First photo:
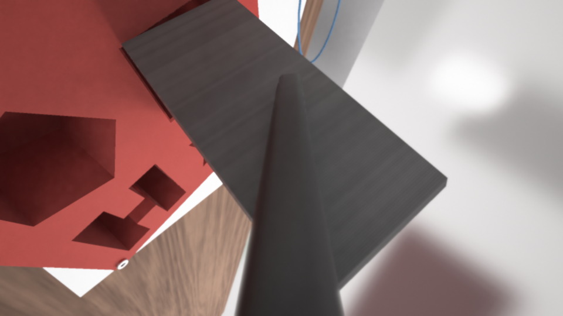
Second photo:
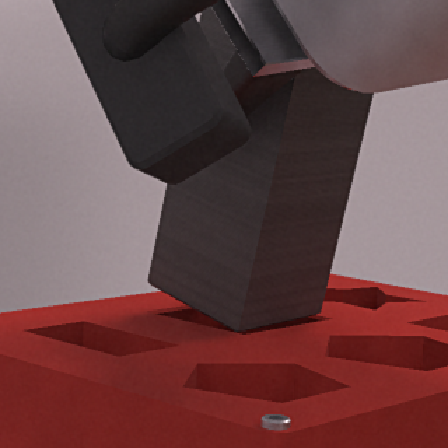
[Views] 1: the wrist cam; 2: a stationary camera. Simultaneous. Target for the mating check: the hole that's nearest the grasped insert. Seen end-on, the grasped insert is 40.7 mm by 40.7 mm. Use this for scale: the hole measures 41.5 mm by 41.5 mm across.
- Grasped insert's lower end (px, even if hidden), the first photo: (195, 61)
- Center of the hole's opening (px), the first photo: (189, 61)
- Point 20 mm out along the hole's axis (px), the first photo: (223, 83)
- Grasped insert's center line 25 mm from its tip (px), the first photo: (229, 98)
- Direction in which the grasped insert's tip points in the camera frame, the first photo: [-0.63, -0.70, 0.35]
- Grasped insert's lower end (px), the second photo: (233, 300)
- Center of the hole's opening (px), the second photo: (239, 315)
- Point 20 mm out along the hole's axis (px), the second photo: (242, 254)
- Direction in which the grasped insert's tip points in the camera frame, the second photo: [-0.20, 0.93, 0.30]
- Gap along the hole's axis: 0.0052 m
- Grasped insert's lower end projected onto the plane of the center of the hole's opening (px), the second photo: (233, 316)
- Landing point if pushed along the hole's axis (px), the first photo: (186, 55)

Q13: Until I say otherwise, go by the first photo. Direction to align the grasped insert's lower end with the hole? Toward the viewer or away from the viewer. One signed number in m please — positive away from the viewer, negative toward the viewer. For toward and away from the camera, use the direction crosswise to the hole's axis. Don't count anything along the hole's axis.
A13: +0.0030

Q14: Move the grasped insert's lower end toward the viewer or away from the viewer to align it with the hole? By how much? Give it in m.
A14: 0.0030 m away

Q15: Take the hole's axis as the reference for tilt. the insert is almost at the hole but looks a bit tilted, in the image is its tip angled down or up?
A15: its tip is angled up.

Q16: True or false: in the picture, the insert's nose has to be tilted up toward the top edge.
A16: False

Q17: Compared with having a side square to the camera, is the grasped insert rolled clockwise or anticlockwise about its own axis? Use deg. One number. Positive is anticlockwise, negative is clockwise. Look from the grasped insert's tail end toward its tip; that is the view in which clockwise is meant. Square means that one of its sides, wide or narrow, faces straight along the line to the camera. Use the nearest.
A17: -16

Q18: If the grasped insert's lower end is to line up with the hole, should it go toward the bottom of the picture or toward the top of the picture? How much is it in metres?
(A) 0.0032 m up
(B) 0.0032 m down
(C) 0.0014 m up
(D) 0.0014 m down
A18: D

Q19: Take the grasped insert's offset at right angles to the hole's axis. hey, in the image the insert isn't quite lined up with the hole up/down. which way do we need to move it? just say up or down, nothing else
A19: down

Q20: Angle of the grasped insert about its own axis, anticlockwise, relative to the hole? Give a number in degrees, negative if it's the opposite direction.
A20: +1

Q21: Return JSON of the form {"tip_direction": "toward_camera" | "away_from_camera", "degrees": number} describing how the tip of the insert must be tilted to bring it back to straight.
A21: {"tip_direction": "toward_camera", "degrees": 8}

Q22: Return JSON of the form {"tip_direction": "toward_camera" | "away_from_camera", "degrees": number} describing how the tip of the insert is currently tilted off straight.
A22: {"tip_direction": "away_from_camera", "degrees": 8}

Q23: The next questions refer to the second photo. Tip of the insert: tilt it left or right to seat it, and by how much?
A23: Right by 9°

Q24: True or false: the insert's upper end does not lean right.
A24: false
